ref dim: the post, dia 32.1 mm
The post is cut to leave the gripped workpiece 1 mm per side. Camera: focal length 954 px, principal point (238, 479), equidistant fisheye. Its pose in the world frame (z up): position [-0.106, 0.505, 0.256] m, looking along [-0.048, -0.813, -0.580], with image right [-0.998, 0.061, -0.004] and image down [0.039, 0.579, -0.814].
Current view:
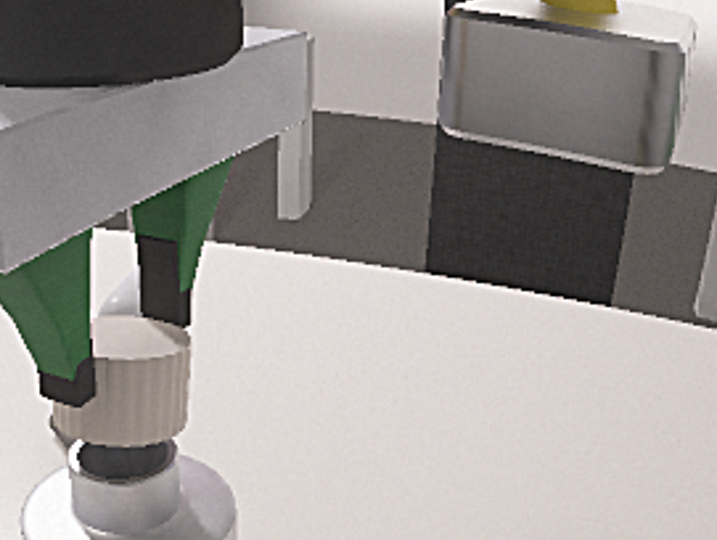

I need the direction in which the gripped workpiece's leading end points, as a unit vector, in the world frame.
[0.09, 0.15, -0.98]
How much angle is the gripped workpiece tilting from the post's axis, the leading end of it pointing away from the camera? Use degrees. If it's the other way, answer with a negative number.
-8
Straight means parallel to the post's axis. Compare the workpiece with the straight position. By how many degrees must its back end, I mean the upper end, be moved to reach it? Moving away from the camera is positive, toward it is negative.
-8°
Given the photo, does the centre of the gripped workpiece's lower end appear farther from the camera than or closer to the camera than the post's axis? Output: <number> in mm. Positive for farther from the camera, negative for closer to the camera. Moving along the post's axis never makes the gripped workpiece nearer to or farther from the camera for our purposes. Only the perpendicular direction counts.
1.6
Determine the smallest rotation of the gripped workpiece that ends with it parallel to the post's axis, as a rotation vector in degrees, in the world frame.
[-9, 5, 0]
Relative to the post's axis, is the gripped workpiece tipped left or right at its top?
right
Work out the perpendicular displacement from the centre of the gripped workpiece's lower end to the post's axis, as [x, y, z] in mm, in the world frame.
[-0.1, 1.6, 0.0]
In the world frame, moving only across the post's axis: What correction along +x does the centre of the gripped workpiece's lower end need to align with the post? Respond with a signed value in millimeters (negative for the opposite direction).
-0.1
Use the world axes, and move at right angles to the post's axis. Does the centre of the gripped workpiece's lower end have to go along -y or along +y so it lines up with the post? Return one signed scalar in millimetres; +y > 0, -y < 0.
1.6
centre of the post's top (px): (122, 452)
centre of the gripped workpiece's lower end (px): (119, 418)
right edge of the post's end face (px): (176, 447)
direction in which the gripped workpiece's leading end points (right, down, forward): [-0.08, 0.89, 0.44]
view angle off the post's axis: 56°
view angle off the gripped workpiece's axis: 67°
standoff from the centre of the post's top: 10.4 mm
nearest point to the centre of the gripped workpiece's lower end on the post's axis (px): (119, 421)
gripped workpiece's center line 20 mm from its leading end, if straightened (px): (114, 355)
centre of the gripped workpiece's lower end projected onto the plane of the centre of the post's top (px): (122, 449)
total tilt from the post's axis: 10°
